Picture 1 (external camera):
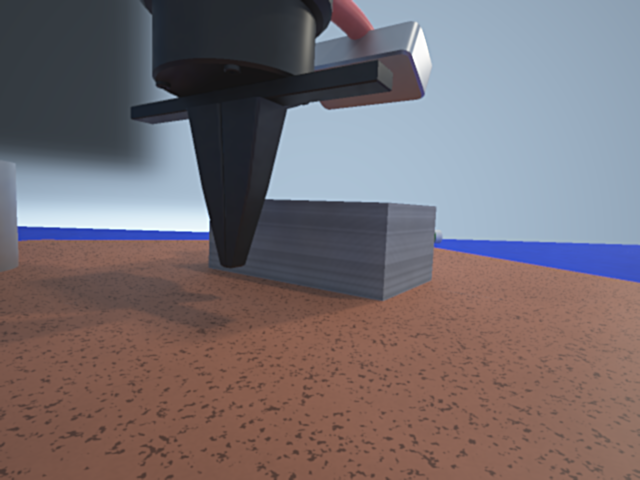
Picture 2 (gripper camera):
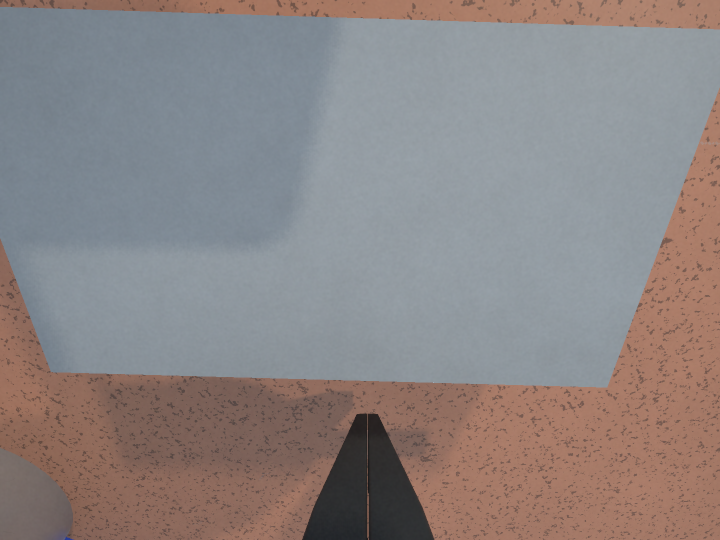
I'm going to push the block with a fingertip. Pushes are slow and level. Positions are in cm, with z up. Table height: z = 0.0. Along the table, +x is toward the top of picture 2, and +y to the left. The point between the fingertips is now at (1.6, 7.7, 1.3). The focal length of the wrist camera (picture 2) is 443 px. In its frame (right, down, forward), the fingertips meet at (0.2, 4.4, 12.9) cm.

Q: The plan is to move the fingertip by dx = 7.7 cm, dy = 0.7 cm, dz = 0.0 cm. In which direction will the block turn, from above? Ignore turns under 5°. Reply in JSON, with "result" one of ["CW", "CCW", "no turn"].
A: {"result": "no turn"}

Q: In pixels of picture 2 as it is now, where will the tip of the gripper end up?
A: (335, 154)

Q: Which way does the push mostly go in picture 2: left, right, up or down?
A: up

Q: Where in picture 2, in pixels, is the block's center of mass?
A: (336, 195)

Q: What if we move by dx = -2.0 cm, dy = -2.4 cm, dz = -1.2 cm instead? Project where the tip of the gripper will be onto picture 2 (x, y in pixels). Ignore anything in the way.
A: (437, 436)

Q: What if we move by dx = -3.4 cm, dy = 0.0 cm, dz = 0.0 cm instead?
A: (366, 496)

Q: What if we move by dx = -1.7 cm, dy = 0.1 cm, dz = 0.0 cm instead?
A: (364, 461)
